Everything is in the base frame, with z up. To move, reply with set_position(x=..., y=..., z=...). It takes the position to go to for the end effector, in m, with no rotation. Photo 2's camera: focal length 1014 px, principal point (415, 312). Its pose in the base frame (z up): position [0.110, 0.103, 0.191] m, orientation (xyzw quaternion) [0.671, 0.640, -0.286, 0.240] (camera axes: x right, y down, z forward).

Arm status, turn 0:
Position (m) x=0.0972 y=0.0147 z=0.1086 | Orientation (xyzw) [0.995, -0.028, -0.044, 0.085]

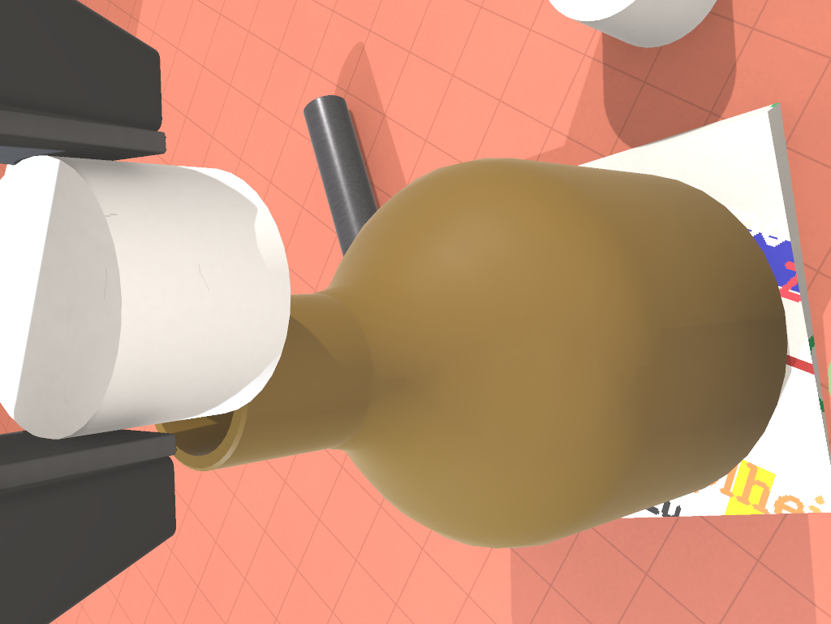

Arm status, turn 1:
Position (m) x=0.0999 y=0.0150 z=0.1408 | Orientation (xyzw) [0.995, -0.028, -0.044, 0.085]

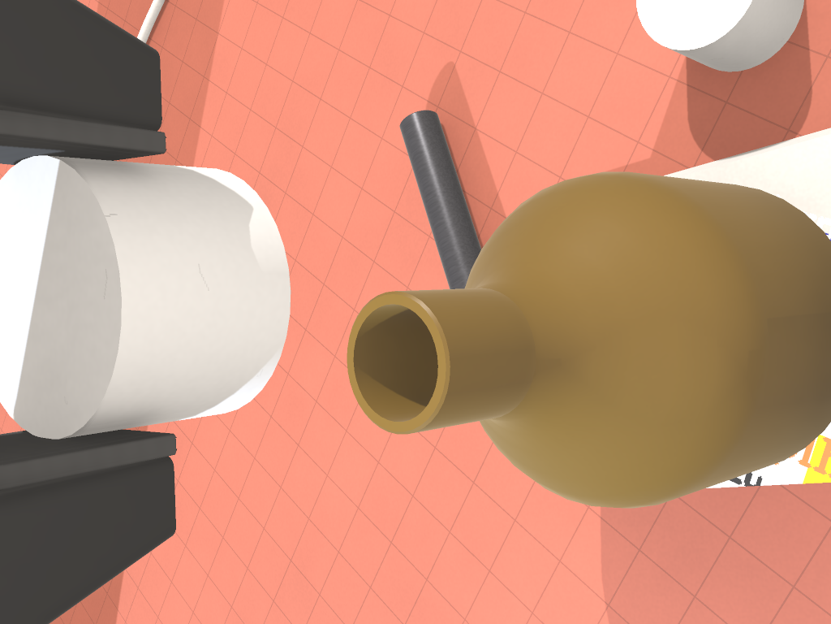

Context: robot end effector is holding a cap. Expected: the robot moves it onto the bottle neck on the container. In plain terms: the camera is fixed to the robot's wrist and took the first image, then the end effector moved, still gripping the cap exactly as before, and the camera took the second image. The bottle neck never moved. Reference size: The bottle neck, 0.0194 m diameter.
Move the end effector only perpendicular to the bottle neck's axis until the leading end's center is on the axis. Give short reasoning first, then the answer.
Now at x=0.0999 y=0.0150 z=0.1408
Move by x=0.0099 y=-0.0069 z=-0.0008
x: 0.0999 + 0.0099 = 0.1098
y: 0.0150 - 0.0069 = 0.0081
z: 0.1408 - 0.0008 = 0.1400
Answer: set_position(x=0.1098, y=0.0081, z=0.1400)

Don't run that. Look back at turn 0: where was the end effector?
x=0.0972 y=0.0147 z=0.1086
